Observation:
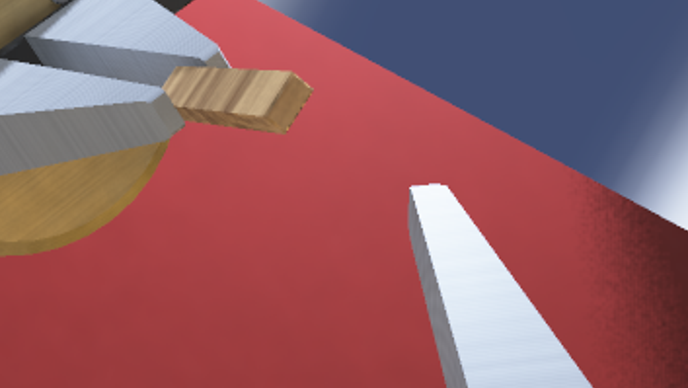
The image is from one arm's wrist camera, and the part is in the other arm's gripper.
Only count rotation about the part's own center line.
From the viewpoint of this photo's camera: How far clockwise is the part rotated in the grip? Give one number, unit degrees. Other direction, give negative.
-20
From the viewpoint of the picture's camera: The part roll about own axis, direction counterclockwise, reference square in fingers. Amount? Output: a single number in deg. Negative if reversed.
20
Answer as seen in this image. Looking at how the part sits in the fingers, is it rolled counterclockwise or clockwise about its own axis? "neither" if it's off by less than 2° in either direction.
counterclockwise
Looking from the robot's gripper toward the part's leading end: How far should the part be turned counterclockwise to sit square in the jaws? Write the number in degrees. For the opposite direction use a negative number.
20
